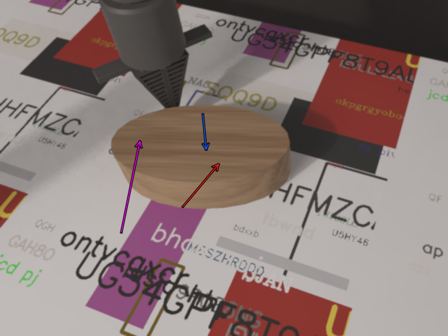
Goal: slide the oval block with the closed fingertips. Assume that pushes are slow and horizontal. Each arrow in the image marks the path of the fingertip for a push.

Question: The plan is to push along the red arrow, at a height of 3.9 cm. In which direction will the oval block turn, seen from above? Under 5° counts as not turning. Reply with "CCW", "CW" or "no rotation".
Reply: CCW
